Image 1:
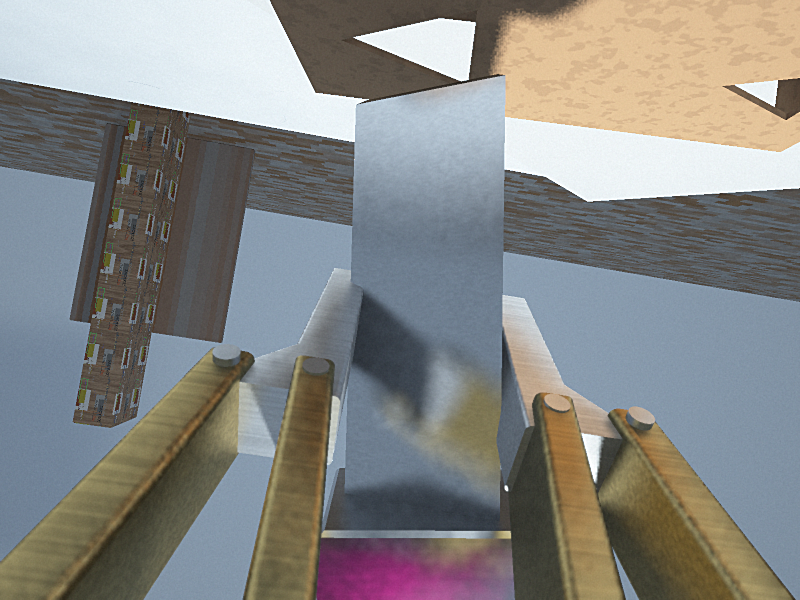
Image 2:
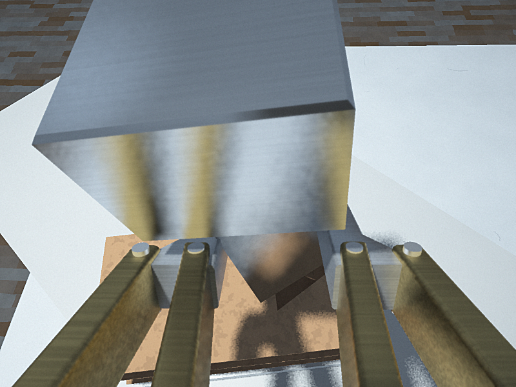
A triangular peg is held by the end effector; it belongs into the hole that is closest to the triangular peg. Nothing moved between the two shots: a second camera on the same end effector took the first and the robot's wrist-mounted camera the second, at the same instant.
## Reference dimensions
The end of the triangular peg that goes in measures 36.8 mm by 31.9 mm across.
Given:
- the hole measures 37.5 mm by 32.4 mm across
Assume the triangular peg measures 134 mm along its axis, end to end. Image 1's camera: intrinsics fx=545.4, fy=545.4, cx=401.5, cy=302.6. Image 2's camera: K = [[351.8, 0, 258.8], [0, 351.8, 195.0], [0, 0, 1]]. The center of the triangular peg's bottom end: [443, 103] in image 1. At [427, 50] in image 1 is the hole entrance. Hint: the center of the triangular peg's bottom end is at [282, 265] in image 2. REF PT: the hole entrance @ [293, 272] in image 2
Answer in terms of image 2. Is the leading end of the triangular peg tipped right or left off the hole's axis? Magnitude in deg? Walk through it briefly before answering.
Leading end at [282, 265]
50 mm back along its center line: [267, 222]
If it were straight, that would be at [284, 219]
The difference has a component of 16.8 px left
At about 2.62 px/mm, that's 16.8 / 2.62 = 6.4 mm
Its rear end leans asin(6.4 / 50) = 7° that way, so its leading end points right
=> Right, 7°
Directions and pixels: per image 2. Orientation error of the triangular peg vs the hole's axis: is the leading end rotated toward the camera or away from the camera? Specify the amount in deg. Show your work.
Leading end at [282, 265]
50 mm back along its center line: [267, 222]
If it were straight, that would be at [284, 219]
The difference has a component of 3.4 px toward the camera
At about 2.34 px/mm, that's 3.4 / 2.34 = 1.5 mm
Its rear end leans asin(1.5 / 50) = 2° that way, so its leading end points away from the camera
=> Away, 2°
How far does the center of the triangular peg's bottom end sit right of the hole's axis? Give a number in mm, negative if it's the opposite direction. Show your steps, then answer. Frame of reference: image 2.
Leading end at [282, 265], hole at [293, 272]
Gap along the axis ≈ 12.7 mm
Pushed straight in, it lands at [281, 274]
Its miss has a component of 11.0 px left
Scale that way ≈ 1.88 px/mm
Offset = 11.0 / 1.88 = 5.9 mm
=> -5.9
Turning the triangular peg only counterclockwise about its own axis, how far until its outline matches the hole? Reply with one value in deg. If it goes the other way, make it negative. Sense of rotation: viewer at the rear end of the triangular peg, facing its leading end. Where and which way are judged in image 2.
7
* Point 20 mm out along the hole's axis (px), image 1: [414, 129]
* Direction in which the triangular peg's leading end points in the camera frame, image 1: [0.02, -1.00, 0.06]
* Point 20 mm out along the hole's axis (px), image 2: [294, 259]
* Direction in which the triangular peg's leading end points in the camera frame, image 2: [0.17, 0.50, 0.85]
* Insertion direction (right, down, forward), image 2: [0.04, 0.52, 0.85]
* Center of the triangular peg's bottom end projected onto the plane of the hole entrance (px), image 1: [451, 53]
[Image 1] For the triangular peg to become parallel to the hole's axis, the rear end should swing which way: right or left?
Left
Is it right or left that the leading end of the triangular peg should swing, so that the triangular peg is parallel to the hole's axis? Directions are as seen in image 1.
Right
